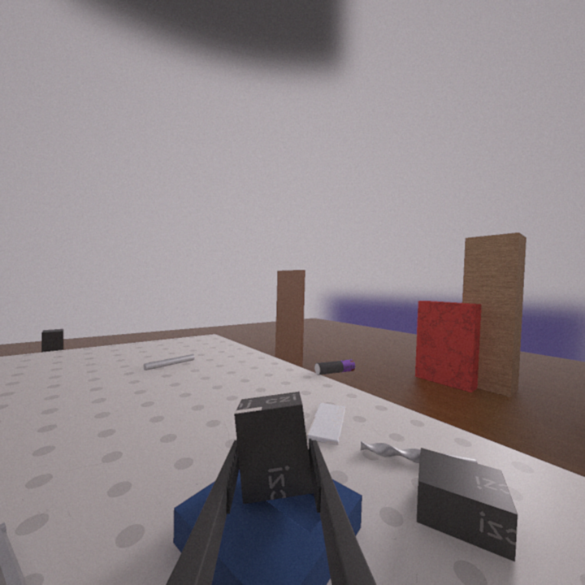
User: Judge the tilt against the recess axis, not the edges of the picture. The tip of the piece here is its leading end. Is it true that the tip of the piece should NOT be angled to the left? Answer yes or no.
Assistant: no
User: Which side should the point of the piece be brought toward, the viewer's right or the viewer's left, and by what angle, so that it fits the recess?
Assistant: The viewer's left, 8.5°
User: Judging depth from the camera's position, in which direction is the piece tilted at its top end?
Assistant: Away from the camera's position
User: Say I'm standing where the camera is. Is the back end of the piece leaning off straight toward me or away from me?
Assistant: Away
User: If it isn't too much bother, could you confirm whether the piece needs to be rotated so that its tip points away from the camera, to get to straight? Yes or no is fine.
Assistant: Yes
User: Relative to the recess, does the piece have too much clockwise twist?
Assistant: No.
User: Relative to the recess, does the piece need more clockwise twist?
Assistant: Yes.
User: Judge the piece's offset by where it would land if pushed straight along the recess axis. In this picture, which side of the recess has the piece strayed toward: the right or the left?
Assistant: It has strayed toward the left.
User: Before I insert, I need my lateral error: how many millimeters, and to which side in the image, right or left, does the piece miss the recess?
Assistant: 7.4 mm, left
